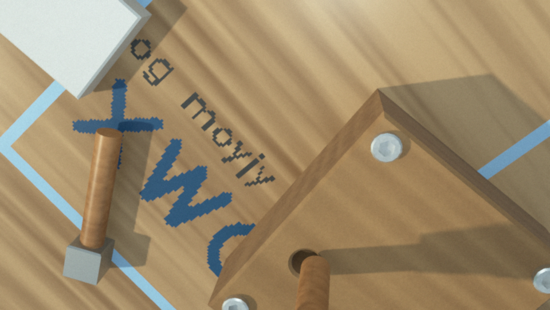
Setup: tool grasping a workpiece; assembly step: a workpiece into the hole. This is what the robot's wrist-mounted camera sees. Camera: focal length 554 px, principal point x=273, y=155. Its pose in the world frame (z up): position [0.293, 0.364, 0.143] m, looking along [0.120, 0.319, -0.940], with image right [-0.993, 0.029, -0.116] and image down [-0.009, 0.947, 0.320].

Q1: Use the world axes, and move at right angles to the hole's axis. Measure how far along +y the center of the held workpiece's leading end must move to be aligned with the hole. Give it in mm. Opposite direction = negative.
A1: 0
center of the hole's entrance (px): x=306, y=264
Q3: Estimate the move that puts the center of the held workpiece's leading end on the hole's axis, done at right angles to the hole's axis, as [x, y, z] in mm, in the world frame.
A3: [2.4, 0.4, 0.0]
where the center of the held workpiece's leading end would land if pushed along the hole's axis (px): x=316, y=263
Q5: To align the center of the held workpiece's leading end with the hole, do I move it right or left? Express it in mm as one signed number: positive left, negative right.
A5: 2
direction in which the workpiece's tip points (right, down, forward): [0.12, -0.32, 0.94]
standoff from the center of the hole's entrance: 3 mm
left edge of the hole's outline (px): x=291, y=262
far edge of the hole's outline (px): x=304, y=277
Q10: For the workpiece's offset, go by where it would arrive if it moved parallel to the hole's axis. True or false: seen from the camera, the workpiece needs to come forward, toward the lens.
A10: False
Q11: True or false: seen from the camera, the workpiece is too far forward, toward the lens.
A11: True
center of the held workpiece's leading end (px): x=315, y=268
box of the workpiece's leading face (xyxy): [300, 255, 330, 281]
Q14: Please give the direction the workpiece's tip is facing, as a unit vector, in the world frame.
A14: [0.00, 0.00, -1.00]
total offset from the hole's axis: 2 mm
